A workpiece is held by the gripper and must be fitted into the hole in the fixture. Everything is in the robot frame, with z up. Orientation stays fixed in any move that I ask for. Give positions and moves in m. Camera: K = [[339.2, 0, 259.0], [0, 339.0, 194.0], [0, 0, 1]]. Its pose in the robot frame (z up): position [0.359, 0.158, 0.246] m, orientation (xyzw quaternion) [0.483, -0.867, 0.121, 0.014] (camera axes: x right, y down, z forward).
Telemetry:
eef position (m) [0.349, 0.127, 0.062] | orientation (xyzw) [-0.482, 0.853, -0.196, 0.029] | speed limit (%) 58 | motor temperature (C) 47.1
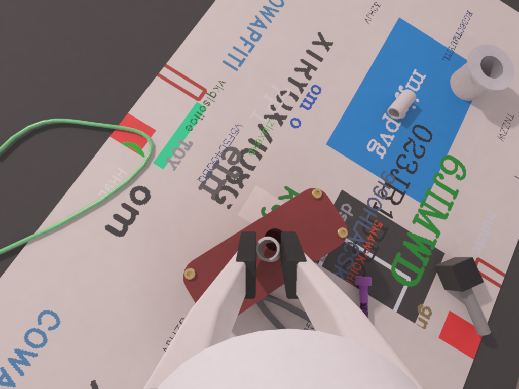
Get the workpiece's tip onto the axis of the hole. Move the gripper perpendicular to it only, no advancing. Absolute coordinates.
[0.353, 0.121, 0.062]

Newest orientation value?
[-0.482, 0.853, -0.196, 0.029]

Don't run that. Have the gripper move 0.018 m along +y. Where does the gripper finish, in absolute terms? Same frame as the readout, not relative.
[0.349, 0.145, 0.062]
